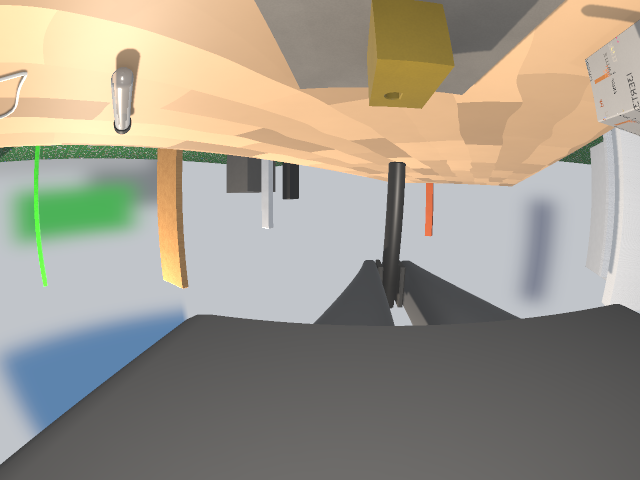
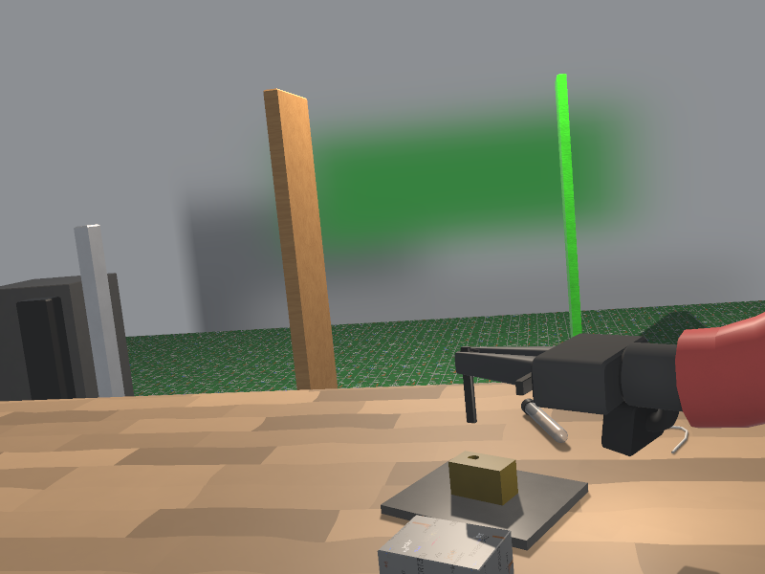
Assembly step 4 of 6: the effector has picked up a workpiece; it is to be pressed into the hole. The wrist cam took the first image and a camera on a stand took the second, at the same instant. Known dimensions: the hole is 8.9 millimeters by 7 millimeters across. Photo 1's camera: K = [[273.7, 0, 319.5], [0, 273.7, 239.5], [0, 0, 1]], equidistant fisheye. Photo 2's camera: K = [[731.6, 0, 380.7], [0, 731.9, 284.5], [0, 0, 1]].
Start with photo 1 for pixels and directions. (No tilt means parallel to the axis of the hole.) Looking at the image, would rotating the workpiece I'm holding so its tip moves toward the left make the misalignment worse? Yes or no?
No
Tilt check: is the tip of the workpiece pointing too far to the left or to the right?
right
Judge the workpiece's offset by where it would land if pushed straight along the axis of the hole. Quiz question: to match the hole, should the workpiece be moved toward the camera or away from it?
Away from it
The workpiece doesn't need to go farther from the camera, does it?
Yes, it does.
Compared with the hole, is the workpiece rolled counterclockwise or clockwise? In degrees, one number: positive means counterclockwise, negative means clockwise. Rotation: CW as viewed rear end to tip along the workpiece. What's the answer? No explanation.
0
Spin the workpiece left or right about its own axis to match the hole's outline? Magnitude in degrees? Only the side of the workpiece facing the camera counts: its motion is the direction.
0 degrees
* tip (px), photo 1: [398, 162]
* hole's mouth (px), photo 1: [394, 96]
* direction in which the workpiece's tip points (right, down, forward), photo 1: [0.04, -0.98, -0.18]
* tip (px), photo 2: [471, 422]
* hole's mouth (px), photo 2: [473, 457]
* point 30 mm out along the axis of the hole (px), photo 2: [470, 423]
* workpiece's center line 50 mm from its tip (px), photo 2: [466, 363]
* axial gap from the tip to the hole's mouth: 31 mm
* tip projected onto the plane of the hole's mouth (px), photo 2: [474, 458]
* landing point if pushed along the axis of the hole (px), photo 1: [396, 95]
